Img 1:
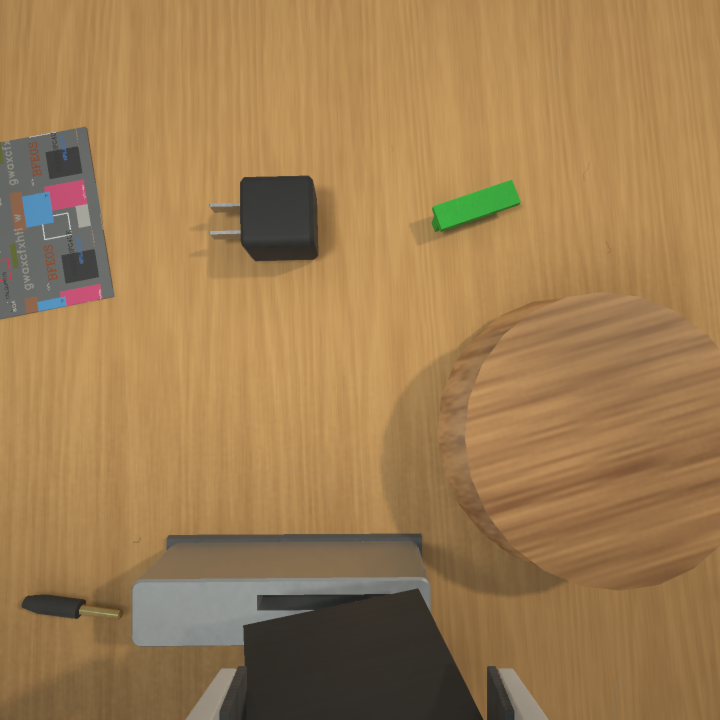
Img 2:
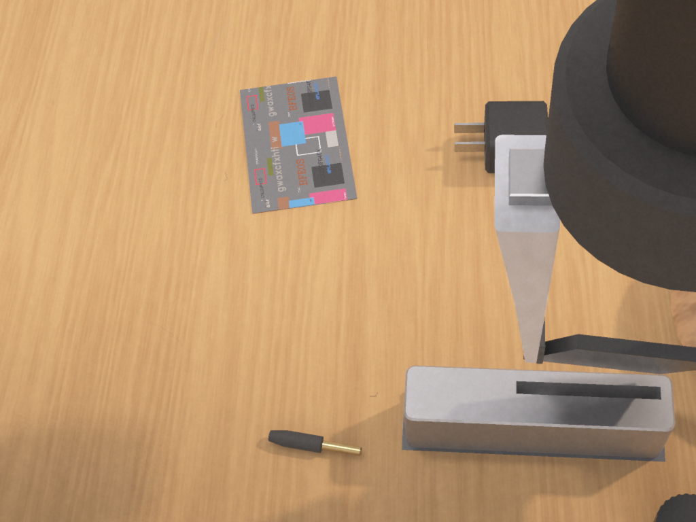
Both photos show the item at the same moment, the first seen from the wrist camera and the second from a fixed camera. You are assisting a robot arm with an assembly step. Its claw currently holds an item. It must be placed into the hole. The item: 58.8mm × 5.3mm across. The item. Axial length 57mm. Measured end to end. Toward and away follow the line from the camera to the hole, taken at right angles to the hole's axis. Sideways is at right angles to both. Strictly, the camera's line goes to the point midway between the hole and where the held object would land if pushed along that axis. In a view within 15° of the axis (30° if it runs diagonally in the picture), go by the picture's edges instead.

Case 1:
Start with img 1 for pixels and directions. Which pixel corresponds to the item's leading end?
(335, 611)
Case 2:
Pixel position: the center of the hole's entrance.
(337, 602)
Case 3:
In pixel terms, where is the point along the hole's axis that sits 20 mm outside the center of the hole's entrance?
(334, 636)
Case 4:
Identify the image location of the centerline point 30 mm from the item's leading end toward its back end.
(360, 704)
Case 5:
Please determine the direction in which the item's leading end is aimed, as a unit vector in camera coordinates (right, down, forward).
[-0.29, -0.32, 0.90]
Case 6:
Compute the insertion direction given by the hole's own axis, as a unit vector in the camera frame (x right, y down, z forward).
[-0.02, 0.00, 1.00]
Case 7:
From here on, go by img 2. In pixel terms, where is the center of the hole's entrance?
(588, 390)
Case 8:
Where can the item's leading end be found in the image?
(592, 360)
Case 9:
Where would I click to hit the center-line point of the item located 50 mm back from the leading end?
(647, 351)
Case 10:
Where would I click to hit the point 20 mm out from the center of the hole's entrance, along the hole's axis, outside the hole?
(593, 371)
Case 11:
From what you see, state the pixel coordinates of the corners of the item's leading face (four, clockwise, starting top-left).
(523, 346), (660, 361), (660, 374), (523, 359)
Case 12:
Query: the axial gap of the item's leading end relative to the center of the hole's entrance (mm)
16.7 mm
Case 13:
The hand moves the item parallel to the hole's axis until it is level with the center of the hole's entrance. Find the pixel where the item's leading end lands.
(588, 376)
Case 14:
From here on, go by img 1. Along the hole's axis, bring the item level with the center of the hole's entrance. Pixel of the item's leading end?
(337, 585)
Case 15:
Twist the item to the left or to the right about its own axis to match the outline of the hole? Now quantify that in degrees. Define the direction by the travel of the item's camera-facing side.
right, 0.1 degrees
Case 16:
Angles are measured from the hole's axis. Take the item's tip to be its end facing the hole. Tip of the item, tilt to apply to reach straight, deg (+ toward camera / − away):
-18.0°
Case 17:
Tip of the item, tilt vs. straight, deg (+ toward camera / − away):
18.0°
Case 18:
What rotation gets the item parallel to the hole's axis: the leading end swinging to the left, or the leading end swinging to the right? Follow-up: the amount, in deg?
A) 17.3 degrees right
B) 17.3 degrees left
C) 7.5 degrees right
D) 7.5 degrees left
A
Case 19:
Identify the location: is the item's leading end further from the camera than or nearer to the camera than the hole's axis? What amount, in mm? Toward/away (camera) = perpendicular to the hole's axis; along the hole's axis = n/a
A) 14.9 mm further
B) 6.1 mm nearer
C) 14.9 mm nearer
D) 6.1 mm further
B
